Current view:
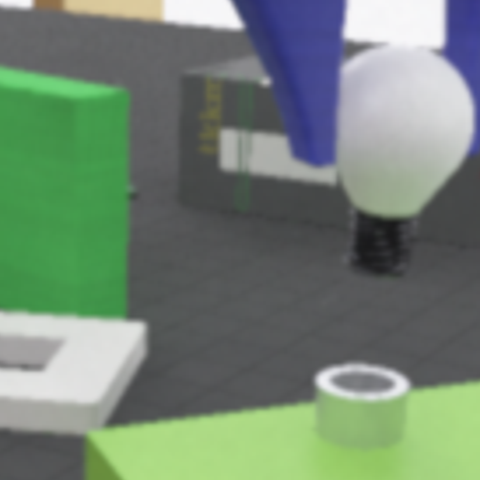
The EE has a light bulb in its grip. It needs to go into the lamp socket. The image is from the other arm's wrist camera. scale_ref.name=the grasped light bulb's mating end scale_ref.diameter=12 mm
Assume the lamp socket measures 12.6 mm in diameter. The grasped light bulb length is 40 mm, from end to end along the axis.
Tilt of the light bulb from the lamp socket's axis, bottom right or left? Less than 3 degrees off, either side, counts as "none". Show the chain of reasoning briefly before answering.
Bottom at (376, 267)
30 mm back along its center line: (399, 105)
If it were straight, that would be at (387, 101)
The difference has a component of 12.0 px right
At about 5.79 px/mm, that's 12.0 / 5.79 = 2.1 mm
Its top leans asin(2.1 / 30) = 4° that way, so its bottom points left
=> left
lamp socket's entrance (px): (362, 382)
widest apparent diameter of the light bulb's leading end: 64 px
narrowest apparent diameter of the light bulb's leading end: 22 px
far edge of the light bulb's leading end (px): (377, 256)
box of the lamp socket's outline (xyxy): [328, 370, 396, 394]
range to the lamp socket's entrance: 25.7 cm
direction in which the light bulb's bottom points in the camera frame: [-0.10, 0.92, 0.37]
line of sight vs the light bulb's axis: 69 degrees
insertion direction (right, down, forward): [-0.04, 0.96, 0.28]
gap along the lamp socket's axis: 21.2 mm
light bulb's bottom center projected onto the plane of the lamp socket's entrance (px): (369, 377)
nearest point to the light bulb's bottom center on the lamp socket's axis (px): (369, 270)
